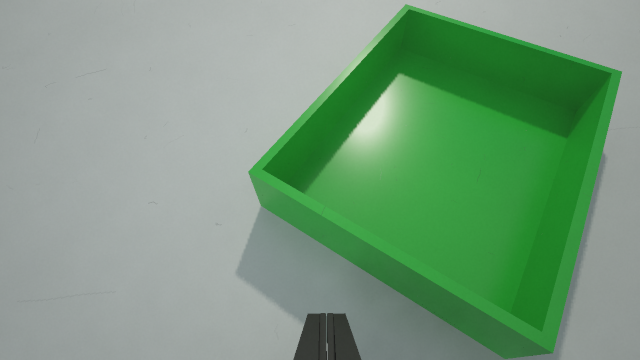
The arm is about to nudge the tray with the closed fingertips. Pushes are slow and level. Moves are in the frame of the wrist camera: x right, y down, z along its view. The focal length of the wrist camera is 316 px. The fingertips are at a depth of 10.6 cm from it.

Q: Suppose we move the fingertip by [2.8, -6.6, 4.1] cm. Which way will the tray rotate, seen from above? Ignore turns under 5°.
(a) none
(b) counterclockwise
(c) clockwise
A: c

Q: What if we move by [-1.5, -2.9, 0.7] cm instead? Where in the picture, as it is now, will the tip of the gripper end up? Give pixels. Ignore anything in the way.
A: [282, 235]

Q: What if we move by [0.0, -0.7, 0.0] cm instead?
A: [326, 303]
